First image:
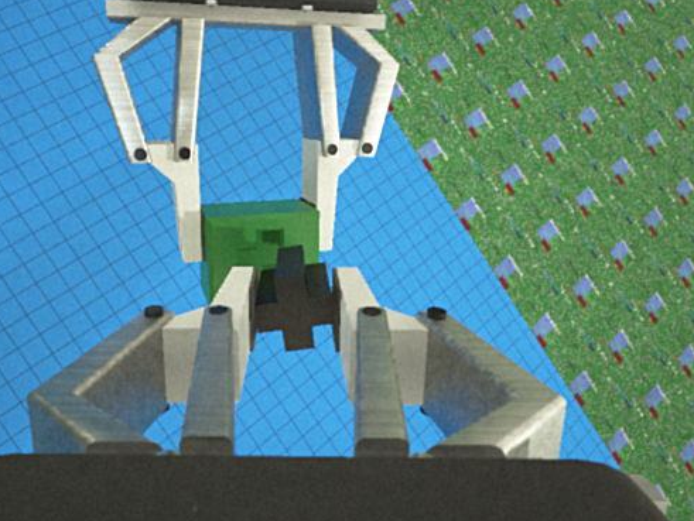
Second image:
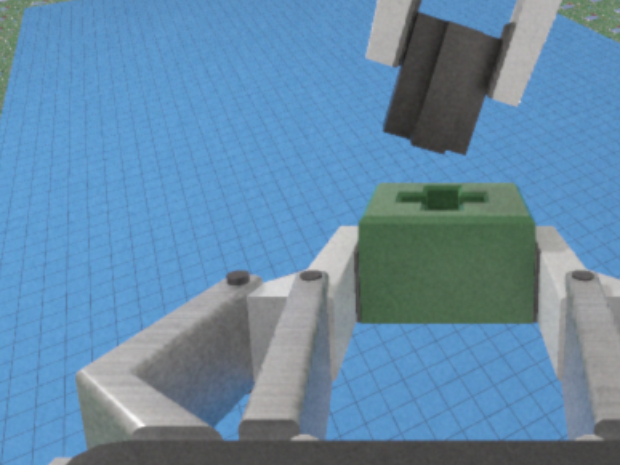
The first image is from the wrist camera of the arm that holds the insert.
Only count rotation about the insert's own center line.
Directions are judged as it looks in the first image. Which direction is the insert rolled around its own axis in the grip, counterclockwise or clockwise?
counterclockwise
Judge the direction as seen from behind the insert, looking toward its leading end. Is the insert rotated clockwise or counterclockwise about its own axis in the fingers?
counterclockwise
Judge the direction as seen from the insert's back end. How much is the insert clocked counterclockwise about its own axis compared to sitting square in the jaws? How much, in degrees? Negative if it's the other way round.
+8
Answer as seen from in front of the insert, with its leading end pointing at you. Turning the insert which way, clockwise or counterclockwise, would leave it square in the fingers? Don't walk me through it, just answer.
counterclockwise
